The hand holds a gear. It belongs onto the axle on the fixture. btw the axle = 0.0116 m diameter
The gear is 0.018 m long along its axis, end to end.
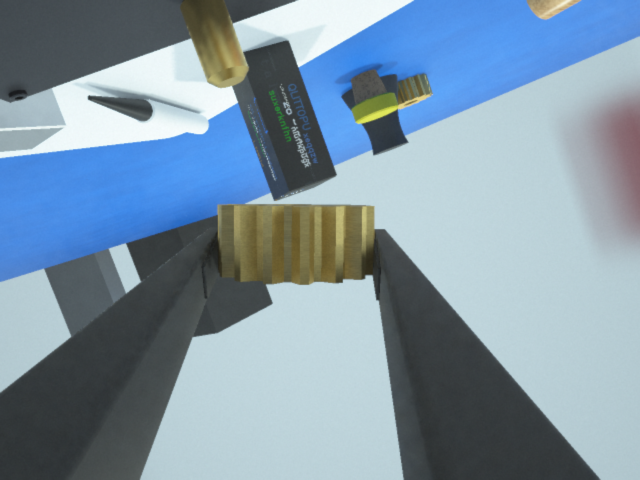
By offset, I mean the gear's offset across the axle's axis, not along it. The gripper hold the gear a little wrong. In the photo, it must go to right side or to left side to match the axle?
Left side
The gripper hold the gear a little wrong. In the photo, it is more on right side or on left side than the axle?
Right side
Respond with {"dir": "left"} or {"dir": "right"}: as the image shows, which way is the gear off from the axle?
{"dir": "right"}
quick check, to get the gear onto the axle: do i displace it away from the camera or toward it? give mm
away from the camera, 2 mm
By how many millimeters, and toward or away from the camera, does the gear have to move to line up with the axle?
2 mm away from the camera.
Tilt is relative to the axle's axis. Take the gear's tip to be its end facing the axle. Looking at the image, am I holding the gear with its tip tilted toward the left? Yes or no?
No
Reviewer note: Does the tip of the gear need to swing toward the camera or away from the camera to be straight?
The tip needs to swing 2° away from the camera.
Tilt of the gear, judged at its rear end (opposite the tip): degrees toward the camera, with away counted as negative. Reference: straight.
-2°
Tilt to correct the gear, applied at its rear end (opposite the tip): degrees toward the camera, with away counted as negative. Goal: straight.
2°
